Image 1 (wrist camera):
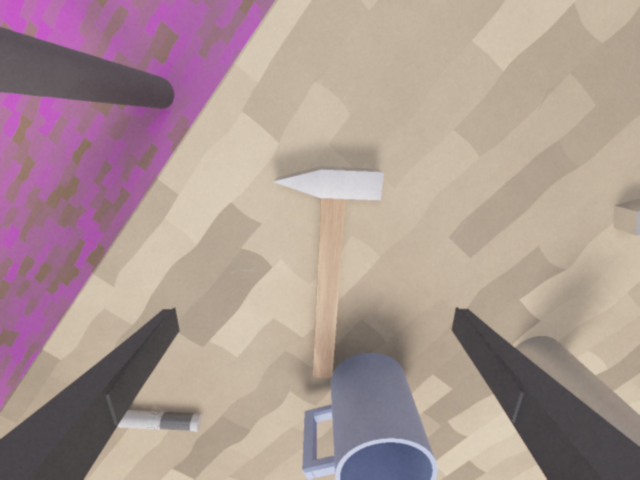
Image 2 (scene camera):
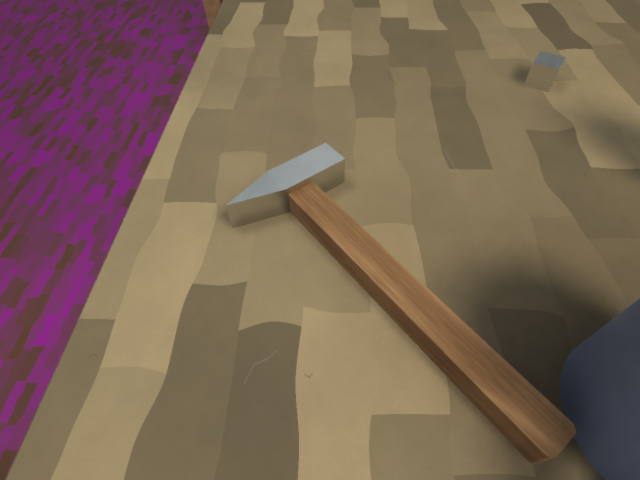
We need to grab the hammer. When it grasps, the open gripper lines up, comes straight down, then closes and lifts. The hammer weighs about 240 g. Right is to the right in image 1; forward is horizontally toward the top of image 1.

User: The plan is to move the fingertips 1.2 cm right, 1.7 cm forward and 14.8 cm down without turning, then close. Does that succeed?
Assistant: Yes.

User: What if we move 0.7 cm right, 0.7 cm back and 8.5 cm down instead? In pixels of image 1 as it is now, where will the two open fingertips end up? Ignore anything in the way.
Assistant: (250, 246) and (405, 247)

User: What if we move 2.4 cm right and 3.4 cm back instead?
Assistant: (254, 393) and (500, 392)
